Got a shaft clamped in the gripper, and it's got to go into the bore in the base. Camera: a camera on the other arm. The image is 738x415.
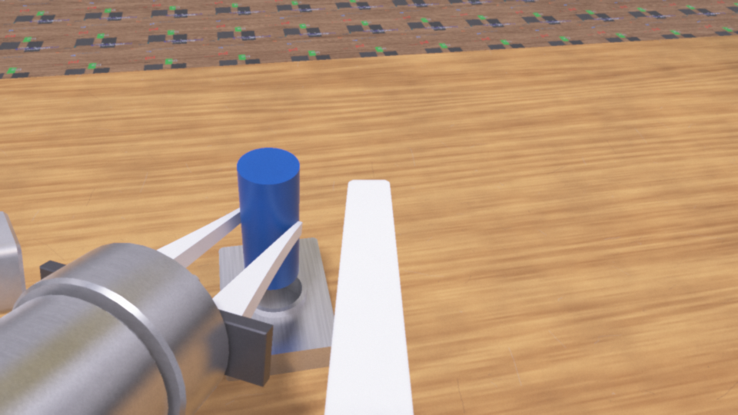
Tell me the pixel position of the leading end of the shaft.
(271, 269)

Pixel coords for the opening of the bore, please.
(276, 288)

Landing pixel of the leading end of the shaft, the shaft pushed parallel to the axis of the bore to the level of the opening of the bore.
(273, 293)

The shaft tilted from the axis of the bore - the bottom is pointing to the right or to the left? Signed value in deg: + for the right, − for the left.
-2

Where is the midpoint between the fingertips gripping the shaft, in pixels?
(272, 219)

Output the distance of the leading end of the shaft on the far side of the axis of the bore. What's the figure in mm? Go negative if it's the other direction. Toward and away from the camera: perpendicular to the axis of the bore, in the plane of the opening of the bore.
-3

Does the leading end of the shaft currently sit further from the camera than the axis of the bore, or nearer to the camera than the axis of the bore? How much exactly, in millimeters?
Nearer, 3 mm

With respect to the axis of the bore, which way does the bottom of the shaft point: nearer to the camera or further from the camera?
Further

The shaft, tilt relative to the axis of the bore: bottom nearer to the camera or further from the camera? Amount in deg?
Further, 2°

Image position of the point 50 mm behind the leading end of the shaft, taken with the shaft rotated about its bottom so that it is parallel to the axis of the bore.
(265, 194)

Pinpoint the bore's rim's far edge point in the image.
(274, 270)

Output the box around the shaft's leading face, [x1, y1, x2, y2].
[244, 251, 299, 289]

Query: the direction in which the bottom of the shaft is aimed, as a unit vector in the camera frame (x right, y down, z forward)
[-0.08, 0.76, 0.64]

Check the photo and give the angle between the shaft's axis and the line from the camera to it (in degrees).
44°

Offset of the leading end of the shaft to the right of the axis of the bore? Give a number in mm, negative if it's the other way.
-1

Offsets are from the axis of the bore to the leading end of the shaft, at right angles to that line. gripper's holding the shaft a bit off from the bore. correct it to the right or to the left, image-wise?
to the right
